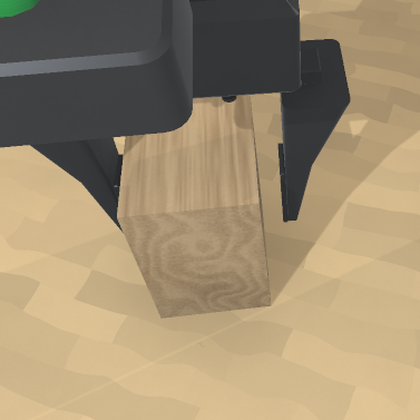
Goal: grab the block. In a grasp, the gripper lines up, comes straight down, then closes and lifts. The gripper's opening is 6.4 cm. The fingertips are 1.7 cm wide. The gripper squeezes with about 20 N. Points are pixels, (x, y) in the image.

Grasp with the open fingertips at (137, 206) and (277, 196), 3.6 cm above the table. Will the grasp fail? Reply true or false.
false
